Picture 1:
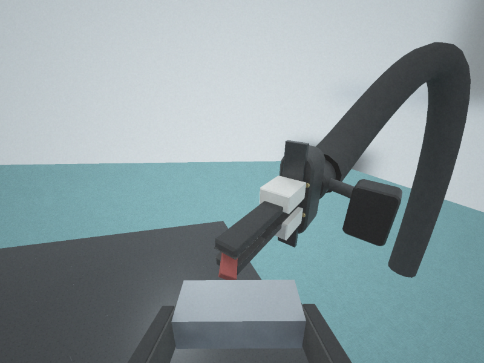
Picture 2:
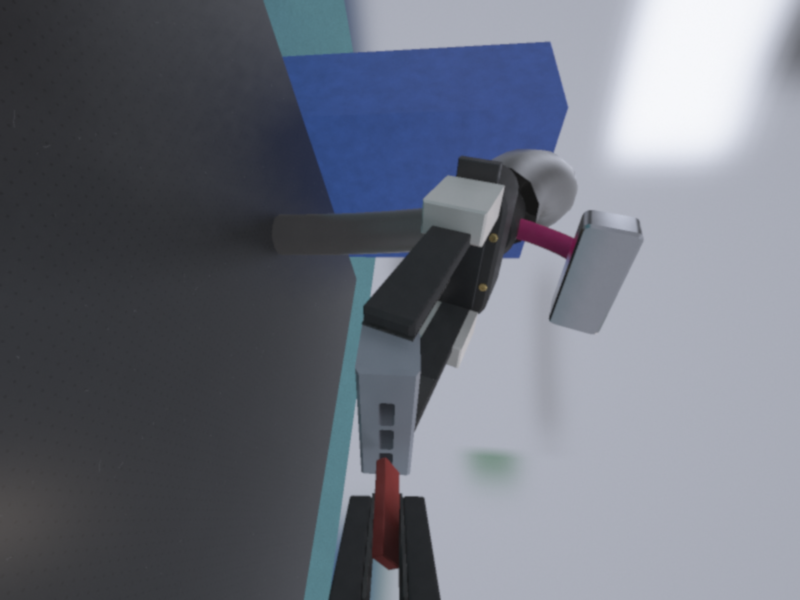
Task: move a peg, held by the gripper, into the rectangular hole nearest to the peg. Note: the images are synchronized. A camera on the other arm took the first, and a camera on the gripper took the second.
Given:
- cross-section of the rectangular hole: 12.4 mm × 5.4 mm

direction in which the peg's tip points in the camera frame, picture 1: [-0.02, 0.41, -0.91]
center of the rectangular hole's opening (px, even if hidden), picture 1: (230, 291)
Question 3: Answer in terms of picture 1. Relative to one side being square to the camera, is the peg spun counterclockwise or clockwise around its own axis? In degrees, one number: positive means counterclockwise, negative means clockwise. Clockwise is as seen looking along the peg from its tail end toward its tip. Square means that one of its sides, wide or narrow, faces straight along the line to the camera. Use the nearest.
21
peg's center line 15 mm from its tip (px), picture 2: (386, 513)
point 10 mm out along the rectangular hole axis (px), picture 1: (231, 277)
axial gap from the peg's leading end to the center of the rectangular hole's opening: 8 mm
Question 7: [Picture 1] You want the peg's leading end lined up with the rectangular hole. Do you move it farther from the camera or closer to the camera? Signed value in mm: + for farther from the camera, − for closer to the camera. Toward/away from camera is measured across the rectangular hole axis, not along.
1
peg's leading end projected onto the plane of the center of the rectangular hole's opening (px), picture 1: (226, 289)
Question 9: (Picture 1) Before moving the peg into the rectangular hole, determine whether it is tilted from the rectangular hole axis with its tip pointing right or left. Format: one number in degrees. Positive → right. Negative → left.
-1
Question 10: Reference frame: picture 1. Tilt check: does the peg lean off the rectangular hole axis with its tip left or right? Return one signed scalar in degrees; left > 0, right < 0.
1
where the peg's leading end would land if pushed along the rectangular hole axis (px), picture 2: (389, 443)
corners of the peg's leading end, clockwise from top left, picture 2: (375, 459), (386, 456), (400, 472), (390, 474)
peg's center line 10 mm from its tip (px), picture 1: (228, 265)
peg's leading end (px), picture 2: (388, 465)
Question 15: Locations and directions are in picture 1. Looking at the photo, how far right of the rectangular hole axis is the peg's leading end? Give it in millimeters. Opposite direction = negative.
-2
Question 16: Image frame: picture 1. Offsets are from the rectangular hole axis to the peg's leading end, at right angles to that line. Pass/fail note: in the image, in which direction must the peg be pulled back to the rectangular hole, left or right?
Right
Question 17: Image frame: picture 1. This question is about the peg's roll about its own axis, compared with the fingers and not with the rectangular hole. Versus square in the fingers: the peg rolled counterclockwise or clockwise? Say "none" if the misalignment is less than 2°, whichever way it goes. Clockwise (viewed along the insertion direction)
counterclockwise
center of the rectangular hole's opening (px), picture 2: (386, 440)
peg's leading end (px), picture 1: (227, 278)
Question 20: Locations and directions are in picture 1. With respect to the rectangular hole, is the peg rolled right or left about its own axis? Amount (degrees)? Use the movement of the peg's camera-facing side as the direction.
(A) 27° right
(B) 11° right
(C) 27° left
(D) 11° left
A
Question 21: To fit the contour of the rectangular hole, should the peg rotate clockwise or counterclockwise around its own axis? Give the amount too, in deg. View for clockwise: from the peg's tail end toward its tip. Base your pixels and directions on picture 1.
27° clockwise
